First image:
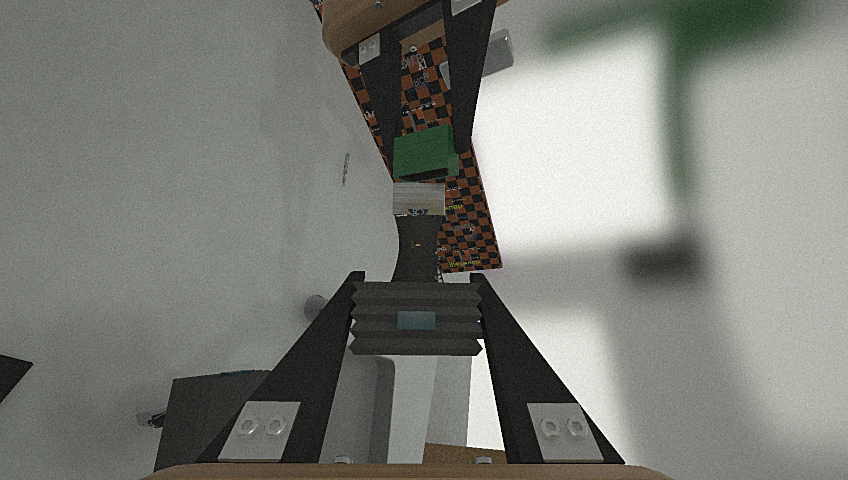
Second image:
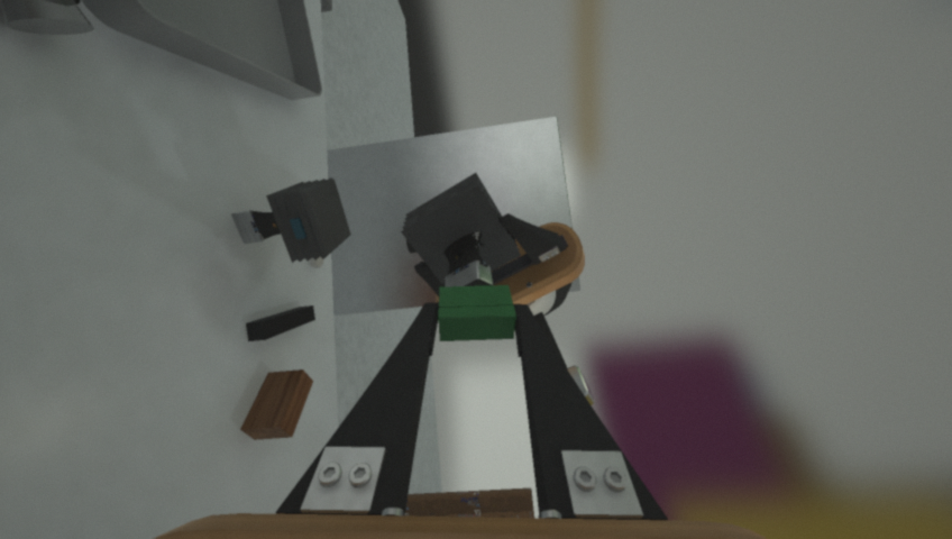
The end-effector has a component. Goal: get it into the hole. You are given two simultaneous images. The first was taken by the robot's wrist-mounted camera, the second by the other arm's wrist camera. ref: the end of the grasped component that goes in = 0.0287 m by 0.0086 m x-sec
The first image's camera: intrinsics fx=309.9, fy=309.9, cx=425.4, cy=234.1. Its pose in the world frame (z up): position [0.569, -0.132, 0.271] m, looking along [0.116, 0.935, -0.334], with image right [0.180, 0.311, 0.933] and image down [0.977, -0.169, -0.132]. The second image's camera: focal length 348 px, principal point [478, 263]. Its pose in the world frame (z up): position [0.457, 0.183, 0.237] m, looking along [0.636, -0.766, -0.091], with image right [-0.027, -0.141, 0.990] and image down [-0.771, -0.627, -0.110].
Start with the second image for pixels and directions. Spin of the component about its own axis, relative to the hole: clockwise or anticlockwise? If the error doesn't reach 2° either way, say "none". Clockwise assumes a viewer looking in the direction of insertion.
clockwise

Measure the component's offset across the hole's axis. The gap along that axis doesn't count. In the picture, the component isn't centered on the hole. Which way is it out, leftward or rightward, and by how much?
Leftward, 4.1 mm

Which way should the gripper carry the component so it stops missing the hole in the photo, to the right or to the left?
It should carry it to the right.
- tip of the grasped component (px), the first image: [419, 185]
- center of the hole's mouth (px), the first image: [425, 175]
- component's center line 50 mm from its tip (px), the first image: [417, 274]
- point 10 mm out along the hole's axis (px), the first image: [425, 193]
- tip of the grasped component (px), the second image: [465, 292]
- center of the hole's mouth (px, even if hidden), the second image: [474, 297]
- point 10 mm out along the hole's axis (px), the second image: [473, 286]
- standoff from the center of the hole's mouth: 4.7 mm
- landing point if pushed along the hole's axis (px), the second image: [466, 297]
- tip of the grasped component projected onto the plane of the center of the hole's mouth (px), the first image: [419, 177]
